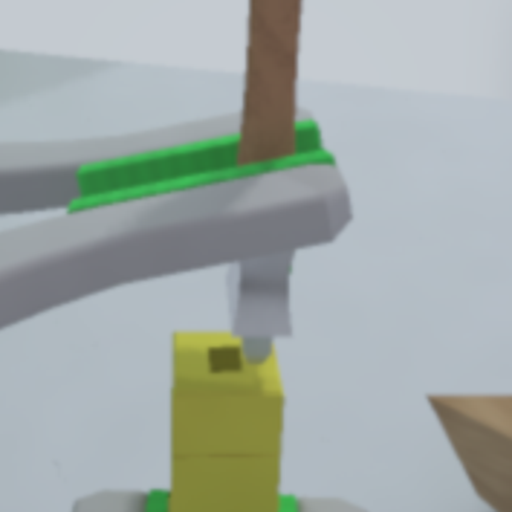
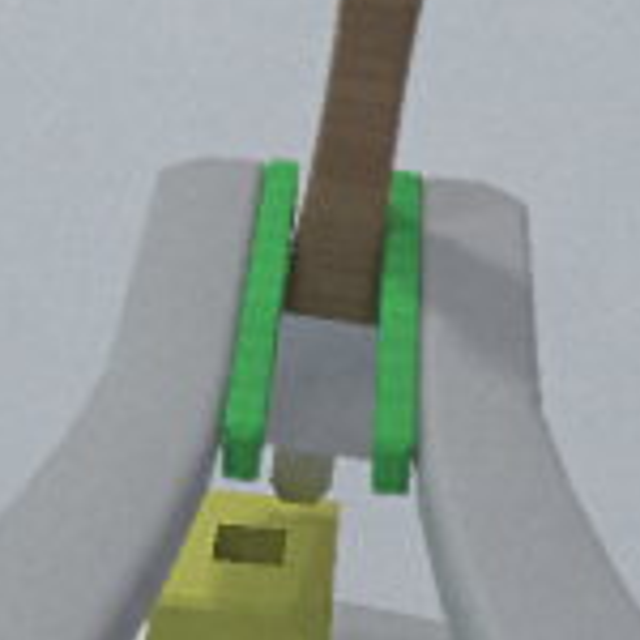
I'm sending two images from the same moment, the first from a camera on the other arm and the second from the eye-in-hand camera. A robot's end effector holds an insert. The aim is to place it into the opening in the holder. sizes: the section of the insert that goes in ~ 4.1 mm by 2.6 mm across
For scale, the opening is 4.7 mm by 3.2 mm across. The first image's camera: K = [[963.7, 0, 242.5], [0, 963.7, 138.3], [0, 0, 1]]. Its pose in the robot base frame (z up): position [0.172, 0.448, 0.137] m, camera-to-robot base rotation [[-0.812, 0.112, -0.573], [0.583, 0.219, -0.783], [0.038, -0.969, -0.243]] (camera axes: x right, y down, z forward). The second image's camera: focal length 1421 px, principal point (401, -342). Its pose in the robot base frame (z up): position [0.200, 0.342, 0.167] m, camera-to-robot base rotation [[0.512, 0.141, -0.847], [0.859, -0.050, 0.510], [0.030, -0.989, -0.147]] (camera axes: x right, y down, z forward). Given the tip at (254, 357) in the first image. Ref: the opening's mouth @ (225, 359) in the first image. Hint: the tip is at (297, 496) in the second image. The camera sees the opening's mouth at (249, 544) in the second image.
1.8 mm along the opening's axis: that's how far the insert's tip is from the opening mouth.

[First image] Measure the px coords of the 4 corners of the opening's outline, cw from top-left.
(207, 346), (240, 346), (244, 372), (209, 372)
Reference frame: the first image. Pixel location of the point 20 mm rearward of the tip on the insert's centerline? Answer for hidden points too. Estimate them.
(266, 157)
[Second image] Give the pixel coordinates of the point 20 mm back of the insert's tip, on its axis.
(342, 227)
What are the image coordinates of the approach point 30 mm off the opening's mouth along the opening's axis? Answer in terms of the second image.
(287, 124)
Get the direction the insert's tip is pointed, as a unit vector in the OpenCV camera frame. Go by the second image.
[-0.16, 0.98, 0.15]
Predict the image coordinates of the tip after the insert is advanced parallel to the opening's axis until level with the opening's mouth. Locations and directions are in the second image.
(295, 520)
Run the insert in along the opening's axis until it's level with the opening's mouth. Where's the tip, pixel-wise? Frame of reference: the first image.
(253, 374)
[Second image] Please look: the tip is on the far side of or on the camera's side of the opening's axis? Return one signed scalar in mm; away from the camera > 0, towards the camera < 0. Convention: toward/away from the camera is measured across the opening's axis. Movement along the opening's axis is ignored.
2
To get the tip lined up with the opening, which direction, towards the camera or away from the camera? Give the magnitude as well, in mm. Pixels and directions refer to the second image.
2 mm towards
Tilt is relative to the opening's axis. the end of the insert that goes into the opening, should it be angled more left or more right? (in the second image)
right
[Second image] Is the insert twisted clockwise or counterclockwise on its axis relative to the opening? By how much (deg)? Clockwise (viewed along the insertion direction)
0 degrees
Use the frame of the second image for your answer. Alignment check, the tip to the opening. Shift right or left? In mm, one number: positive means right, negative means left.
-3
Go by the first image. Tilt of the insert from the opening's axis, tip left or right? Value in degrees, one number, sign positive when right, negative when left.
-1
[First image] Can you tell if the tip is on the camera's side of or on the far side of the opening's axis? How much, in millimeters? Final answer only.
3 mm to the camera's side
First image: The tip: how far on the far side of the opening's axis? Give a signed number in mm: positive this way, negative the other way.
-3
